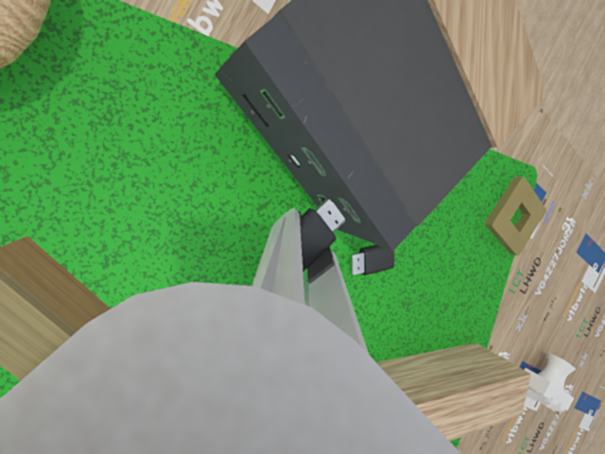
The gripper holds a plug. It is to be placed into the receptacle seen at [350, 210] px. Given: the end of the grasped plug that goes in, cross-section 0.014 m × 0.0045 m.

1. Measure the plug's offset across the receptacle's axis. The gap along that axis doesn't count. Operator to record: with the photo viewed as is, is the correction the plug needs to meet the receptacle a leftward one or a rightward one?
Rightward
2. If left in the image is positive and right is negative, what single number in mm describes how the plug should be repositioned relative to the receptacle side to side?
-5 mm
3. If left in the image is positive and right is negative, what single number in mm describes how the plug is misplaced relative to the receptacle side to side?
+5 mm
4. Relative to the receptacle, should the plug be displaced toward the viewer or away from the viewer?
Away from the viewer
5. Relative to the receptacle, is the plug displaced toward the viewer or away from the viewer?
Toward the viewer
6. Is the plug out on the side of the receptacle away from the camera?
No
